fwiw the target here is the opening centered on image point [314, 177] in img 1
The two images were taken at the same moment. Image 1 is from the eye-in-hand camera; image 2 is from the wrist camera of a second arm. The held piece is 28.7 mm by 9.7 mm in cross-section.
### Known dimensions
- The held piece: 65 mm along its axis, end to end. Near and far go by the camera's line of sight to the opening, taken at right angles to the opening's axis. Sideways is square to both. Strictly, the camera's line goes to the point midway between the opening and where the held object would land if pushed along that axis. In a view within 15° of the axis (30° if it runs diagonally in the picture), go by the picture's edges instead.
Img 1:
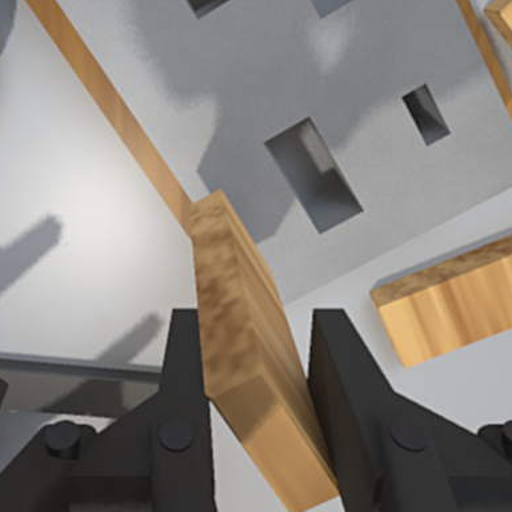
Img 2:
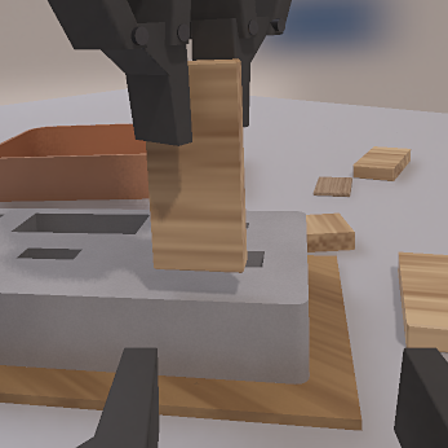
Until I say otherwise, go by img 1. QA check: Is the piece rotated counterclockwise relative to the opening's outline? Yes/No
No
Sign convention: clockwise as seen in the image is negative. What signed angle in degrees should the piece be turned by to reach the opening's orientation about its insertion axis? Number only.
2
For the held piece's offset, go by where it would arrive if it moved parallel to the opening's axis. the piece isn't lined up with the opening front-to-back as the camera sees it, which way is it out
back, away from the camera
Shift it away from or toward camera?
Toward
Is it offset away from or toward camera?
Away
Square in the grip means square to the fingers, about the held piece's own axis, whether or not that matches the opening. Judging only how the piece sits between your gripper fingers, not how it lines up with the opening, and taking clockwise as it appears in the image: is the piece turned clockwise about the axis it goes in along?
No
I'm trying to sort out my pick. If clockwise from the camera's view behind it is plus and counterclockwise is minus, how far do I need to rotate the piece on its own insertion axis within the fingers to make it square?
30°
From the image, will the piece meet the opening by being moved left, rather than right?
No
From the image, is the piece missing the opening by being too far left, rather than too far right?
Yes
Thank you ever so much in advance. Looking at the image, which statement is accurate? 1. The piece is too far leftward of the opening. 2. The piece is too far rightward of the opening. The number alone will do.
1
